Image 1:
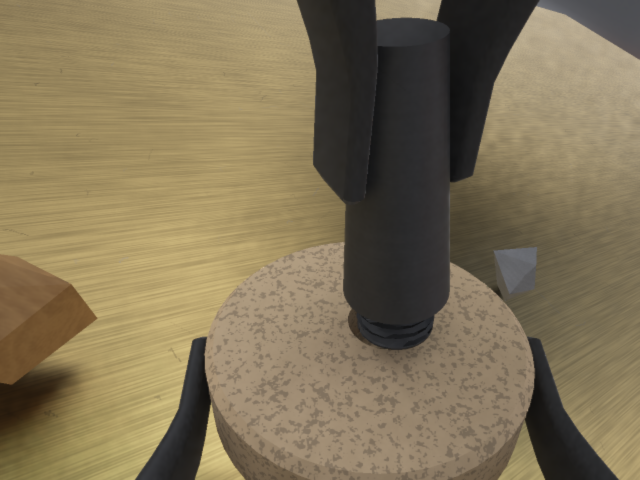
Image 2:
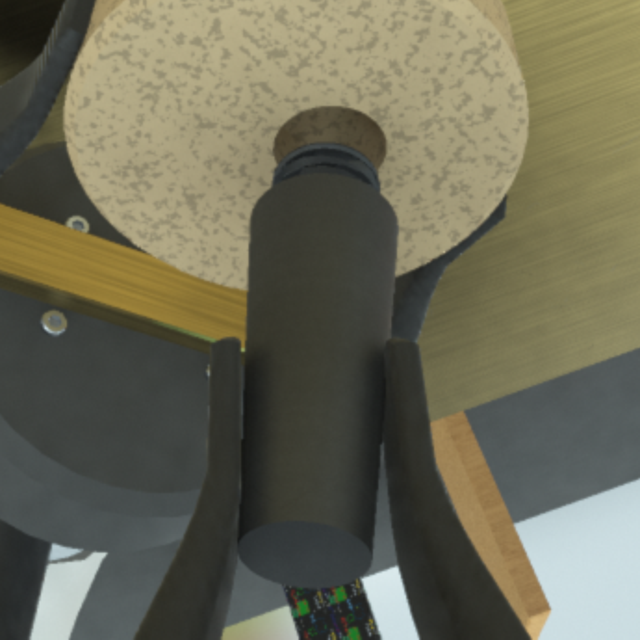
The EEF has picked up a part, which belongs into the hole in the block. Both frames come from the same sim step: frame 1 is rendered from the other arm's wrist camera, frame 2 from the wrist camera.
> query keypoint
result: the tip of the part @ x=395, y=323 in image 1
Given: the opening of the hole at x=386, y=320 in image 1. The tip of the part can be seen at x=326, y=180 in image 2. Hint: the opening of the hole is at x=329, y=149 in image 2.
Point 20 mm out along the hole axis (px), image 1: x=393, y=246
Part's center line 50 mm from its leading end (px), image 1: x=398, y=90
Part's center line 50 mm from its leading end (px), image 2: x=308, y=481
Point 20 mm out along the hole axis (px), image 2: x=332, y=251
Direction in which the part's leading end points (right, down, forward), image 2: [0.10, -0.68, 0.72]
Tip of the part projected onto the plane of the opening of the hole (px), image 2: x=326, y=167
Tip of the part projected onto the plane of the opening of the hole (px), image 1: x=394, y=332
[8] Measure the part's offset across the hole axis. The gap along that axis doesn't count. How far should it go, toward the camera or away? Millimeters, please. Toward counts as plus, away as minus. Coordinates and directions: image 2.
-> +3.7 mm
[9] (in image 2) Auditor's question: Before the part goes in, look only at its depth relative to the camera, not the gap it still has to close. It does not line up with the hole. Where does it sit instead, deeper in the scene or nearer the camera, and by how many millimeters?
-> Deeper in the scene, 3.7 mm
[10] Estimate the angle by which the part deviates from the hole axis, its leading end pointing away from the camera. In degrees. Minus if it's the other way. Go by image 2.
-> 2
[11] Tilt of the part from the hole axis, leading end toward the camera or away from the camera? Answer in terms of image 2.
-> Away
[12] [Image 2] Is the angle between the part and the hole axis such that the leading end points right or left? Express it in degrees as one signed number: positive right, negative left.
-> 3
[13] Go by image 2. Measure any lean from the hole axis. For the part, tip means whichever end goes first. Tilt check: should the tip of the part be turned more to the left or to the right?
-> left
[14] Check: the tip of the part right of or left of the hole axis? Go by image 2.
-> Left
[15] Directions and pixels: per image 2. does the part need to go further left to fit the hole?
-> no
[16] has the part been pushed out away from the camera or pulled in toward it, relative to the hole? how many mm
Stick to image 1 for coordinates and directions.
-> pulled in toward the camera, 3.2 mm
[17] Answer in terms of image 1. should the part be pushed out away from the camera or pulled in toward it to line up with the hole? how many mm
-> pushed out away from the camera, 3.2 mm
